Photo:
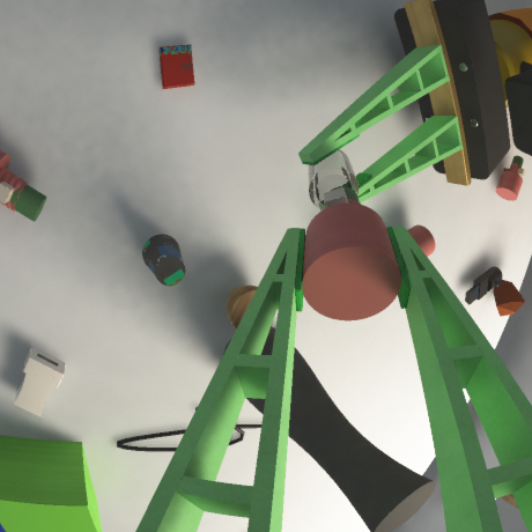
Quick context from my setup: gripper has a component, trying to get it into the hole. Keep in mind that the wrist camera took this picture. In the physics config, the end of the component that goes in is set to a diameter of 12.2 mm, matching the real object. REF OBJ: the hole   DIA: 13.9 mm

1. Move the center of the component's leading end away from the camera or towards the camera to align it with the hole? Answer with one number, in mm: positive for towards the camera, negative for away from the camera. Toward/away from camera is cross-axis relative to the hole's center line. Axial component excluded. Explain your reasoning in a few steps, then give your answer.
Leading end at [341, 200], hole at [334, 191]
Gap along the axis ≈ 6.5 mm
Pushed straight in, it lands at [340, 192]
Its miss has a component of 2.8 px away from the camera
Scale that way ≈ 2.37 px/mm
Offset = 2.8 / 2.37 = 1.2 mm
So: 1.2

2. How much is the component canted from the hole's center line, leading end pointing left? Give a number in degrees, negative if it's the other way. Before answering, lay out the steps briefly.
Leading end at [341, 200]
30 mm back along its center line: [347, 249]
If it were straight, that would be at [352, 249]
The difference has a component of 4.2 px left
At about 3.49 px/mm, that's 4.2 / 3.49 = 1.2 mm
Its rear end leans asin(1.2 / 30) = 2° that way, so its leading end points right
So: -2

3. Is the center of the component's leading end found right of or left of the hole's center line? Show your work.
Leading end at [341, 200], hole at [334, 191]
Gap along the axis ≈ 6.5 mm
Pushed straight in, it lands at [340, 192]
Its miss has a component of 5.6 px right
Scale that way ≈ 2.64 px/mm
Offset = 5.6 / 2.64 = 2.1 mm
So: right
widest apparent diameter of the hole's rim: 37 px
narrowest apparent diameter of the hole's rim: 33 px
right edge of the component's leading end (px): [357, 197]
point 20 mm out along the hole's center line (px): [339, 218]
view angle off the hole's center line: 26°
